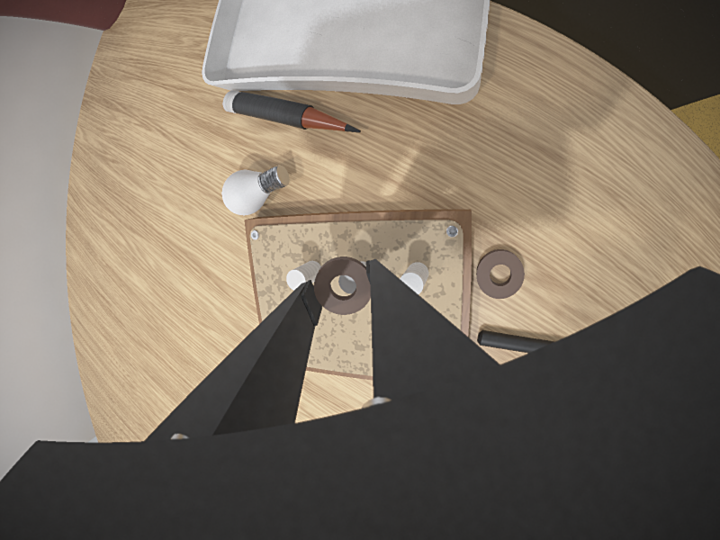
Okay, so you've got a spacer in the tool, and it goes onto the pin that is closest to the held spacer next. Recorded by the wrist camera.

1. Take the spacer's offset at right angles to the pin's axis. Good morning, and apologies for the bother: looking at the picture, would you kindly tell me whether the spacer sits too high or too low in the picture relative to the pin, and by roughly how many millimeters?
Too high, by 1.2 mm
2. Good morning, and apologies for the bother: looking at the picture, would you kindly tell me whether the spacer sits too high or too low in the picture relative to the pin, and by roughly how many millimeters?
Too high, by 1.2 mm
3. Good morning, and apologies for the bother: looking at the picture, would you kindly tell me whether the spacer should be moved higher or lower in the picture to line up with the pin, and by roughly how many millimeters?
Lower, by 1.2 mm
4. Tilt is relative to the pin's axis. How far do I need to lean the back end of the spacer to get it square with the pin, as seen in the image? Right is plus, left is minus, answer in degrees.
-18.4°
